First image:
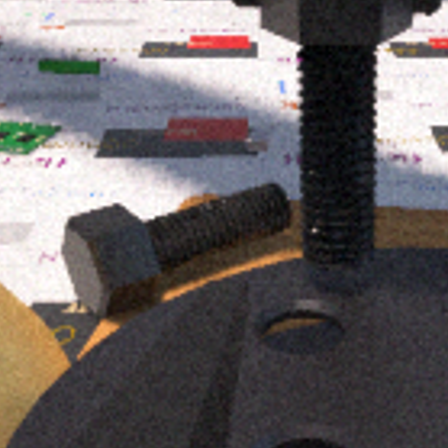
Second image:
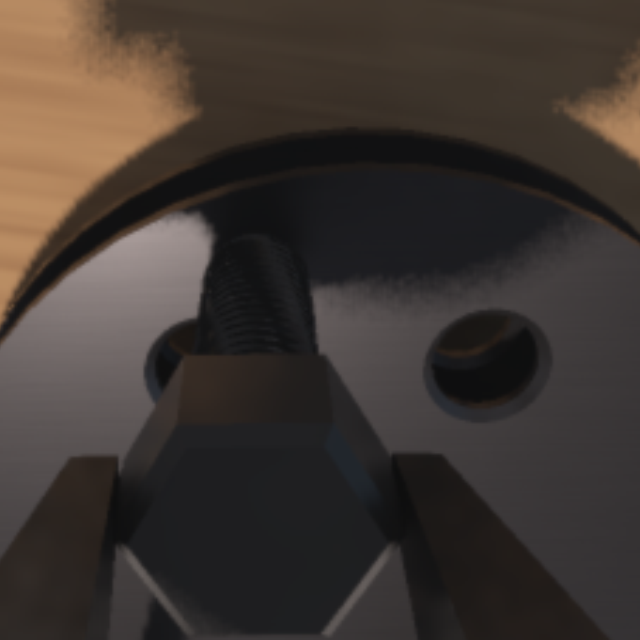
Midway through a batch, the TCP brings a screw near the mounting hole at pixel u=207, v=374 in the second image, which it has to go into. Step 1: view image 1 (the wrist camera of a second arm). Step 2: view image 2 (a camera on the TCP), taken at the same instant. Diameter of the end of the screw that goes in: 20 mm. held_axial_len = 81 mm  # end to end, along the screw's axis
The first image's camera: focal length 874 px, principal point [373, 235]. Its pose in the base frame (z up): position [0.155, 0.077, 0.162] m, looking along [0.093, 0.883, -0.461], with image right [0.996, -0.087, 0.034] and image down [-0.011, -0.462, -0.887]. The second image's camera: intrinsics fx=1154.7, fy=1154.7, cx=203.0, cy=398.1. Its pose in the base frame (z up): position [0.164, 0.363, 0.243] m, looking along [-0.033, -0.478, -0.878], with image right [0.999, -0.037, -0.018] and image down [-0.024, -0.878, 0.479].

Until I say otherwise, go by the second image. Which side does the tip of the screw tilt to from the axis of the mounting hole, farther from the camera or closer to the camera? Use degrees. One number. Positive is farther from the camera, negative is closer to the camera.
0.3

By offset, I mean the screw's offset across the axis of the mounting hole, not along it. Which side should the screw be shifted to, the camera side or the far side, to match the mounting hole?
The far side, 22.3 mm.

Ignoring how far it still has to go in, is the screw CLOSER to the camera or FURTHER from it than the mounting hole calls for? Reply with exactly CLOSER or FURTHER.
CLOSER

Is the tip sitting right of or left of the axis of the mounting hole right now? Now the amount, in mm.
9.3 mm right

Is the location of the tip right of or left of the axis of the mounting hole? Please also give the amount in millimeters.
9.3 mm right

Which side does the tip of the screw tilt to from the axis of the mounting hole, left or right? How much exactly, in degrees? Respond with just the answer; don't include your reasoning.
1.2 deg right
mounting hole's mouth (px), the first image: [303, 325]
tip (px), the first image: [338, 254]
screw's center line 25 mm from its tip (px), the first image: [337, 168]
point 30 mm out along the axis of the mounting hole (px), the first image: [303, 216]
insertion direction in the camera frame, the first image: [-0.03, 0.89, 0.46]
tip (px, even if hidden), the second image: [255, 283]
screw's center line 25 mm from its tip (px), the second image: [256, 343]
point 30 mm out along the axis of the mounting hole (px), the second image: [204, 454]
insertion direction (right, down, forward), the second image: [0.02, -0.48, 0.88]
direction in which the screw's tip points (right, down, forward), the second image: [0.04, -0.47, 0.88]
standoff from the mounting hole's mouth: 7.7 mm
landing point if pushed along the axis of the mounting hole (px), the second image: [254, 267]
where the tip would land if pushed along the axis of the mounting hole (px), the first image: [338, 279]
